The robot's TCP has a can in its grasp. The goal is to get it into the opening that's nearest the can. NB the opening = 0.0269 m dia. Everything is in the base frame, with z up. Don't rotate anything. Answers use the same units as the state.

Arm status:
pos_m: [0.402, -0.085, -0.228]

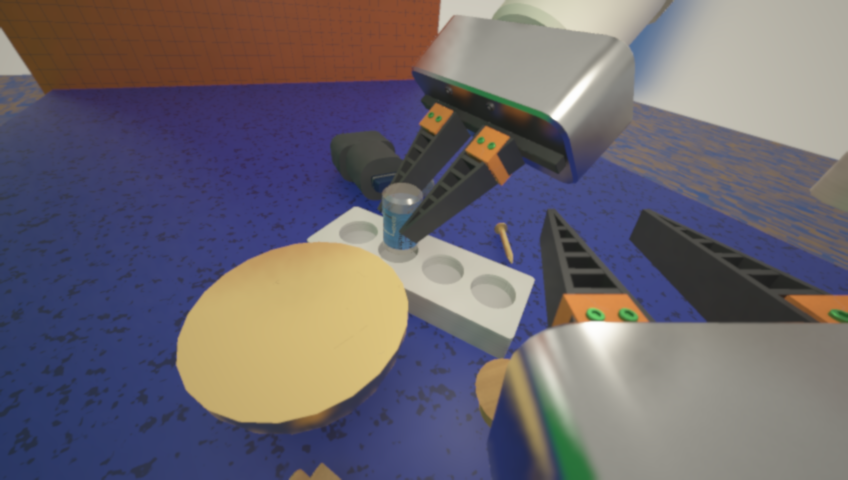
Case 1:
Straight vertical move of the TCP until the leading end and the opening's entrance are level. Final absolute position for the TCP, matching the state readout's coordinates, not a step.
[0.402, -0.085, -0.232]
